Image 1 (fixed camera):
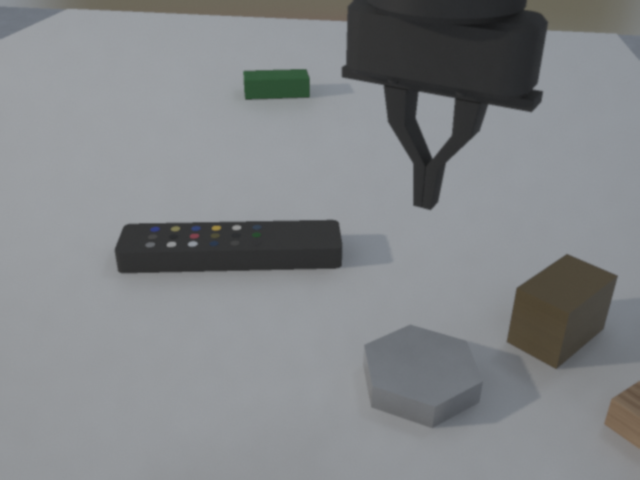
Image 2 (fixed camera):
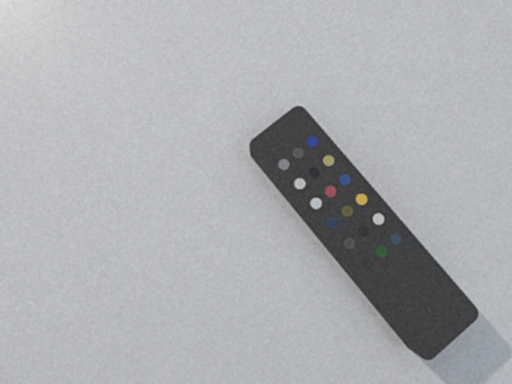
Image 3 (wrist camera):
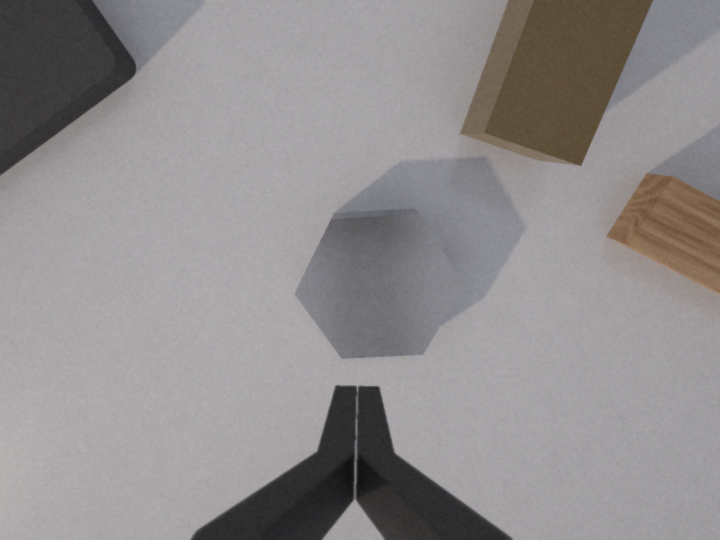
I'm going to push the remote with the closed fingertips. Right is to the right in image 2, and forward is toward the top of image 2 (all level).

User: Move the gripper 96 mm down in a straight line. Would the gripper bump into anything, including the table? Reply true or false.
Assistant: false
